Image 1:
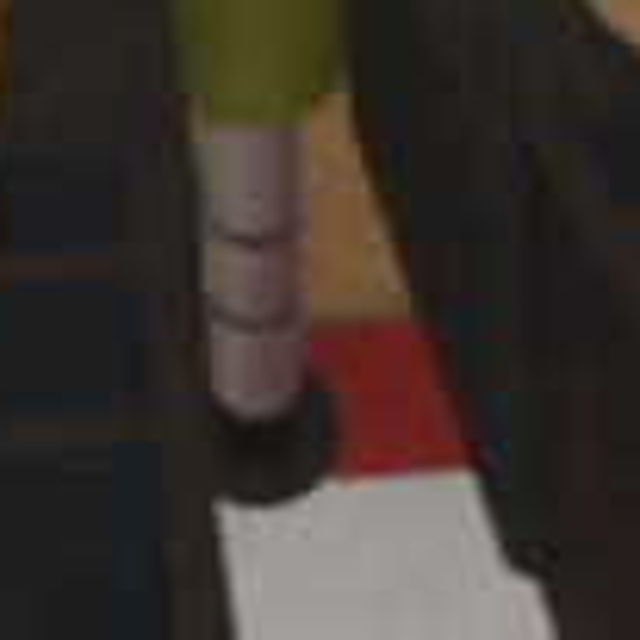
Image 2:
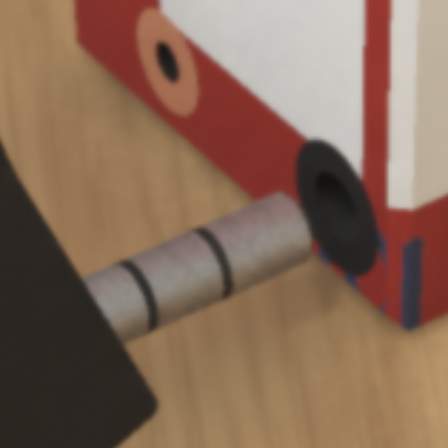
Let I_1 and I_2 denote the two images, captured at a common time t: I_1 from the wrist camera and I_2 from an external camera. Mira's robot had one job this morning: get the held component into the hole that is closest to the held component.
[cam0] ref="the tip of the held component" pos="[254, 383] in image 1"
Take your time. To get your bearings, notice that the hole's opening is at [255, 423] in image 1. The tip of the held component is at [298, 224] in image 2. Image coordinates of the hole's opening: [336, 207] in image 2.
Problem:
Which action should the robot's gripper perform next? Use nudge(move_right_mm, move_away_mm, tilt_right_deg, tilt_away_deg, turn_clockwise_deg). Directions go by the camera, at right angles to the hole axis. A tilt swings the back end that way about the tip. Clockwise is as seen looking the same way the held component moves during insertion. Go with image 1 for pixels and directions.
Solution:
nudge(0.0, 0.0, 0, 0, 0)
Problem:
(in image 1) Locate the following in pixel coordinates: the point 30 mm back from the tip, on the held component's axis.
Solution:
[251, 52]
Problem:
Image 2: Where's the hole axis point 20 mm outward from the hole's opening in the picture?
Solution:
[142, 293]
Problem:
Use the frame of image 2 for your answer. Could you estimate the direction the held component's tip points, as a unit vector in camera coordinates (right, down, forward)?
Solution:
[0.81, -0.45, 0.37]
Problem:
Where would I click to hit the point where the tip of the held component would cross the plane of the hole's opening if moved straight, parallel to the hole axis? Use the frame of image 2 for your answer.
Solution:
[336, 207]
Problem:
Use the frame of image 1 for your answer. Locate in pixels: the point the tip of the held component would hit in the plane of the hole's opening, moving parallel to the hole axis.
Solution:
[255, 423]
